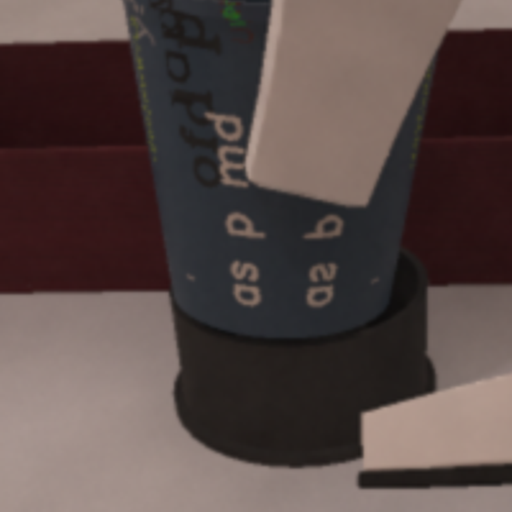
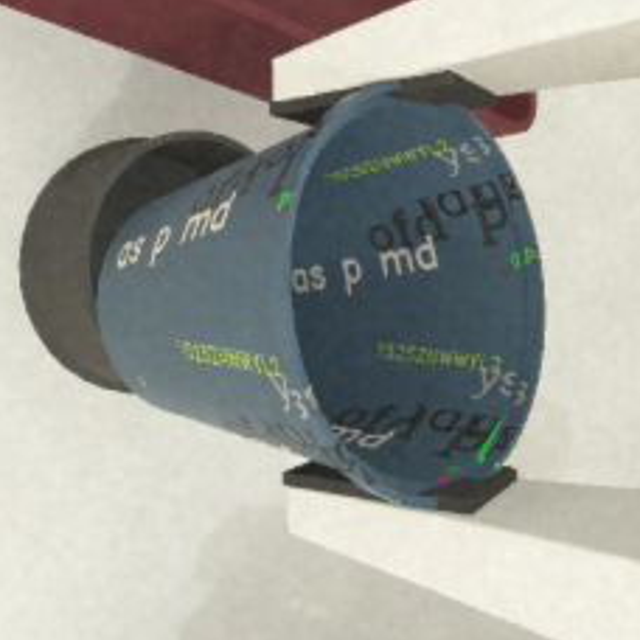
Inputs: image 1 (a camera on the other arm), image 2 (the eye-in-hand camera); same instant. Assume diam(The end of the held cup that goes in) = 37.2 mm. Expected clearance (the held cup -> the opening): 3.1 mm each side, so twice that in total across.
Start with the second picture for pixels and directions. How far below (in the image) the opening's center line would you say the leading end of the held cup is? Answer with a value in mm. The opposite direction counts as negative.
7.0
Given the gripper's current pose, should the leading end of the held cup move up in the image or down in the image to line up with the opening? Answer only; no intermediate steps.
Up
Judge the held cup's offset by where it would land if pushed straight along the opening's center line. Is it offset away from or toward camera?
Toward
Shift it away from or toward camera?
Away
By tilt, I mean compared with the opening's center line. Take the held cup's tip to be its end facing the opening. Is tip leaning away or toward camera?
toward
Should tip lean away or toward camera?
away
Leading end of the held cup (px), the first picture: [282, 289]
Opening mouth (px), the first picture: [298, 280]
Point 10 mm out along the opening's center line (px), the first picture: [295, 229]
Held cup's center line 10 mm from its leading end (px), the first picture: [283, 234]
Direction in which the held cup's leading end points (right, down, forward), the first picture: [-0.04, 0.85, 0.53]
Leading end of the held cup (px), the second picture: [195, 302]
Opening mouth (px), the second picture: [205, 261]
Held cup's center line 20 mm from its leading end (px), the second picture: [273, 297]
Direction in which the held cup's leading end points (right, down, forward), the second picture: [-0.65, 0.12, 0.75]
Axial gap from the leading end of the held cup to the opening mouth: 2.2 mm
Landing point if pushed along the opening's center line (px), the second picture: [188, 301]
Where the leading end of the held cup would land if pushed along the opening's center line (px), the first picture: [283, 301]
